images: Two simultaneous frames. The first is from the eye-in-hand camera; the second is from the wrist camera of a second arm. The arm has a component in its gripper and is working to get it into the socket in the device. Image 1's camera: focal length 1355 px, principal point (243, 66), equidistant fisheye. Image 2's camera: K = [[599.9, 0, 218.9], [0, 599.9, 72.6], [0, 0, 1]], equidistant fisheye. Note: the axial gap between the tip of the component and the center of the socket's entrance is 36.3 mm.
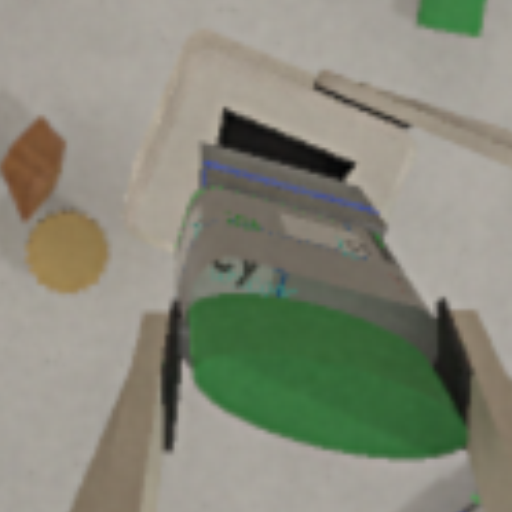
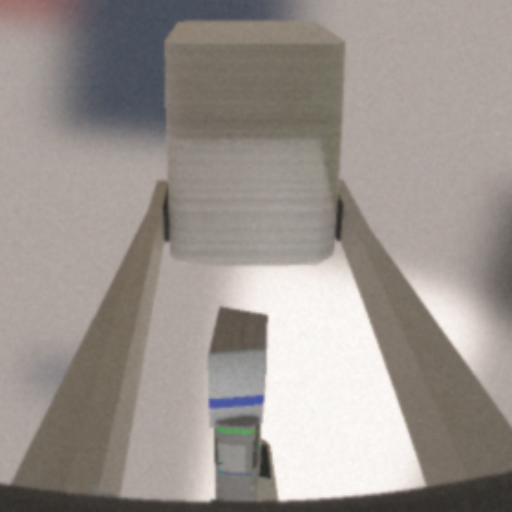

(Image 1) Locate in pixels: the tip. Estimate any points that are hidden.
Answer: (265, 209)
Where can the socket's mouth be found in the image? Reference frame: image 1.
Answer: (273, 176)
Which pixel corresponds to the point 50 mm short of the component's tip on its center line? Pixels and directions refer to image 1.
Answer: (295, 297)
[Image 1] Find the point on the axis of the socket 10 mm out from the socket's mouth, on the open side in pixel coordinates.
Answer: (276, 186)
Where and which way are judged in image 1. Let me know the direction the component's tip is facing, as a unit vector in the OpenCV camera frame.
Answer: [-0.06, -0.11, 0.99]
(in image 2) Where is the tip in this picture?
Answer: (240, 329)
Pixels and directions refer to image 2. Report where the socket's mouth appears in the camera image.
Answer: (241, 227)
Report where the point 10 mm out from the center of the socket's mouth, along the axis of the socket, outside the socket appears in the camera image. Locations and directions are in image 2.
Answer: (240, 259)
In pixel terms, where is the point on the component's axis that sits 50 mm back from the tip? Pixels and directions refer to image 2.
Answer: (239, 444)
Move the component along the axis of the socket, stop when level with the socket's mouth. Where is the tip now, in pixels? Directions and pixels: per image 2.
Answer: (242, 221)
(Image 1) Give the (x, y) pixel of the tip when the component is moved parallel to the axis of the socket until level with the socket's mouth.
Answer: (253, 170)
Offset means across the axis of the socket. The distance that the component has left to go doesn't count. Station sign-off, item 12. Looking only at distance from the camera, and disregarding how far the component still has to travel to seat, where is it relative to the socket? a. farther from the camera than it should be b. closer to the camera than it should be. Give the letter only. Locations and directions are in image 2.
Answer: a
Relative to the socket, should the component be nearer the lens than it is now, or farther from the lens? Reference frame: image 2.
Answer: Nearer
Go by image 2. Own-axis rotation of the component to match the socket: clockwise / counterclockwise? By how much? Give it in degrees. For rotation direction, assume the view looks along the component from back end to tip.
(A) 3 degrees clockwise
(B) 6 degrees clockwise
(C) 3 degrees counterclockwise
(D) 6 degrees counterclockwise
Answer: B
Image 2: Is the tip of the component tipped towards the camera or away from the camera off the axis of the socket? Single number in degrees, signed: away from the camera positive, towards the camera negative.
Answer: 1
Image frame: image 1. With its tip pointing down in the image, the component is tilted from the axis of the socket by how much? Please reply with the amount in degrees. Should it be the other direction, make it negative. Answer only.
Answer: -1
